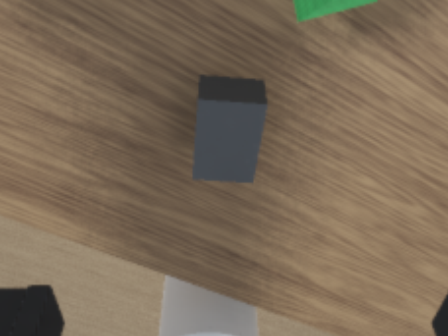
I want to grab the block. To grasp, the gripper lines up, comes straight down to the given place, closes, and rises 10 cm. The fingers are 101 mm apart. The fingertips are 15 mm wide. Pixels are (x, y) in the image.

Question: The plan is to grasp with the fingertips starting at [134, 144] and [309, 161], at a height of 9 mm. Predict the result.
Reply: It's held firmly, and lifts cleanly.
